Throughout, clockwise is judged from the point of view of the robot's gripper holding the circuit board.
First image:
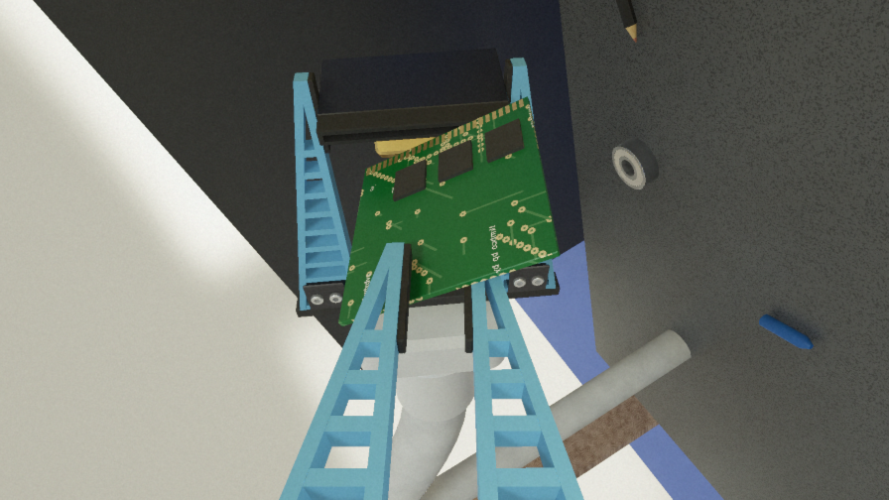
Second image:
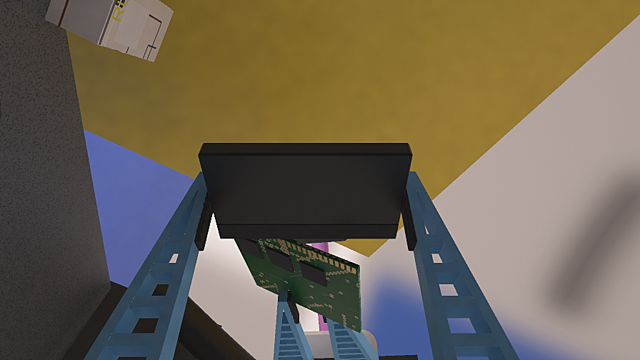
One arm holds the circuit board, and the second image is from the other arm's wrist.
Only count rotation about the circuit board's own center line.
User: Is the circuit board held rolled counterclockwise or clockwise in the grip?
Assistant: Counterclockwise
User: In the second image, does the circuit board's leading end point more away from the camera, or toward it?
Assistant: Toward
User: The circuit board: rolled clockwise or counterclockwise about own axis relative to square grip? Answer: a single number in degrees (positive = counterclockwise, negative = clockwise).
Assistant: 27
